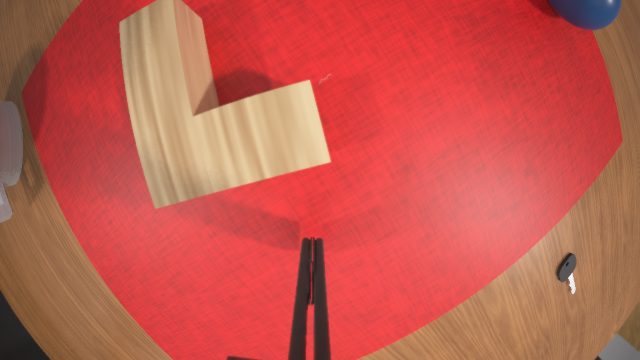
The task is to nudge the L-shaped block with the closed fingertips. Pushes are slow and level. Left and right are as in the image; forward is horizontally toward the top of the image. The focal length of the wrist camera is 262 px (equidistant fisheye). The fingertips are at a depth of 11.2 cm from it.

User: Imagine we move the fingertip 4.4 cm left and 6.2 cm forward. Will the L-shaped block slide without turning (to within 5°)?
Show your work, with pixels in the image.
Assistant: The push goes from [312, 252] to [206, 110].
In the image, it goes mostly up.
The center of mass is at [203, 110]. Projected to the push's height, it's at [208, 111].
The push's line passes through the center of mass.
Pushing up, through the center of mass, slides it with almost no turn.
Answer: Yes
